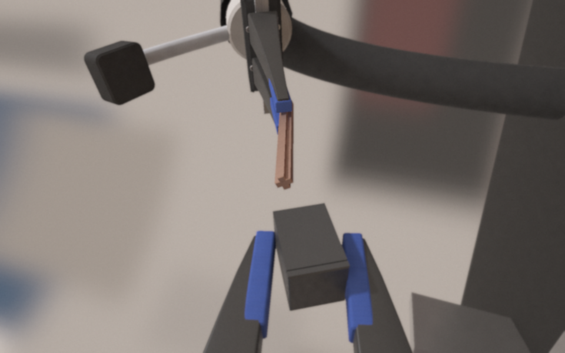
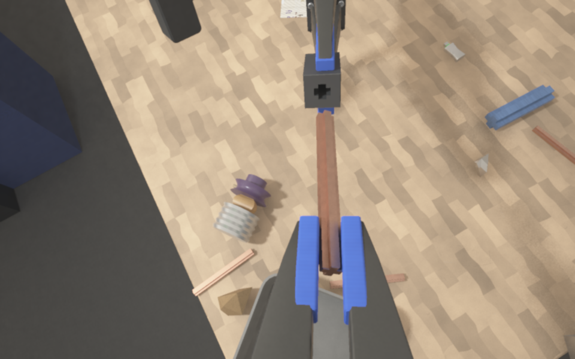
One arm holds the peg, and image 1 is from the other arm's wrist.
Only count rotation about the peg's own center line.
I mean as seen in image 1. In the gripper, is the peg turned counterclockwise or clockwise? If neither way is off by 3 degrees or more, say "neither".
Counterclockwise
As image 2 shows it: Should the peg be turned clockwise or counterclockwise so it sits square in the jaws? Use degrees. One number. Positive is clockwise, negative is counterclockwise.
-22
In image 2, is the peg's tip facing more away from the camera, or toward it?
Away
